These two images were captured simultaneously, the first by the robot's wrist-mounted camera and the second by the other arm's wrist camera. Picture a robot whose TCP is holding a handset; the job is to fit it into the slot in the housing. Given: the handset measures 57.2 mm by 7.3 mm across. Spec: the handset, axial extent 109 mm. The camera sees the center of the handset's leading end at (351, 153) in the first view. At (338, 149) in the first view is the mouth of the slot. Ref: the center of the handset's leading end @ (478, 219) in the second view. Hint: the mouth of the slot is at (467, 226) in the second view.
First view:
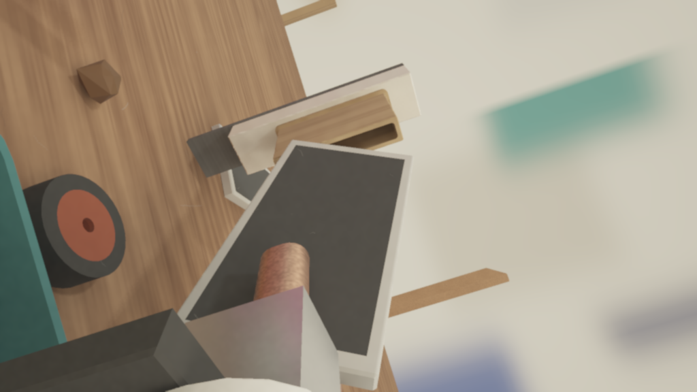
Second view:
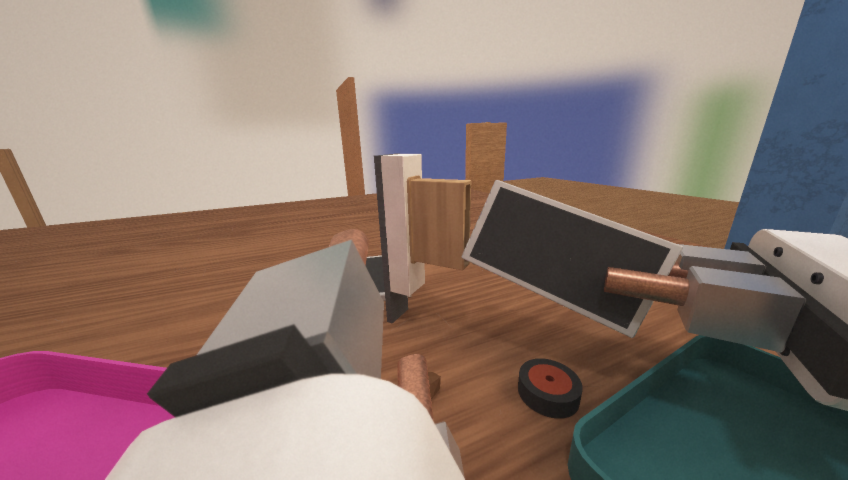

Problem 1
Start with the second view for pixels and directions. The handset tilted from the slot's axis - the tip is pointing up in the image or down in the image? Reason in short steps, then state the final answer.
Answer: Tip at (478, 219)
50 mm back along its center line: (551, 249)
If it were straight, that would be at (558, 227)
The difference has a component of 22.9 px down in the image
At about 1.63 px/mm, that's 22.9 / 1.63 = 14.0 mm
Its rear end leans asin(14.0 / 50) = 16° that way, so its tip points up in the image
Answer: Up
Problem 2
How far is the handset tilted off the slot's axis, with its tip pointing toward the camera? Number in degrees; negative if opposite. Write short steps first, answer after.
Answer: If it were straight, the handset would be seen about 72° from end-on
It's seen about 79° from end-on
Its rear end leans 79 - 72 = 7° away from the camera, so its tip points toward the camera
Answer: +7
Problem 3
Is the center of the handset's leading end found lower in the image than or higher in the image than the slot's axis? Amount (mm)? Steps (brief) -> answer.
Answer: Tip at (478, 219), slot at (467, 226)
Gap along the axis ≈ 8.0 mm
Pushed straight in, it lands at (467, 218)
Its miss has a component of 8.2 px up in the image
Scale that way ≈ 1.44 px/mm
Offset = 8.2 / 1.44 = 5.7 mm
Answer: Higher, 5.7 mm
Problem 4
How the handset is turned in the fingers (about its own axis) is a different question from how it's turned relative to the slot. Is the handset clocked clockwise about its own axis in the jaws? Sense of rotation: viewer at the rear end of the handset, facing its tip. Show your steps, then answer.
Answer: Across its tip, its midline runs from (462, 256) to (495, 181)
Square in the fingers, that would run from (466, 254) to (492, 180)
So it's rolled about 21° clockwise
Answer: Yes
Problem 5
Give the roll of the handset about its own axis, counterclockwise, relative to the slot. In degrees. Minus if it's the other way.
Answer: -21
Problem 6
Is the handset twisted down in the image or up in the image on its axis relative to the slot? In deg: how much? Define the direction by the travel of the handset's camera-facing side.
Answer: Up, 21°
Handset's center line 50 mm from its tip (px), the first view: (324, 220)
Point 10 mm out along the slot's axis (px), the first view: (339, 158)
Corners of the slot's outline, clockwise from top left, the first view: (278, 161), (394, 121), (398, 137), (284, 176)
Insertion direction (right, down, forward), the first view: [-0.08, -0.48, 0.87]
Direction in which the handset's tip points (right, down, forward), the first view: [0.20, -0.58, 0.79]
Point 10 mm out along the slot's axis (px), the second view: (480, 228)
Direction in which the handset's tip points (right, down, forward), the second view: [-0.85, -0.41, 0.33]
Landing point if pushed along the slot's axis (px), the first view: (349, 147)
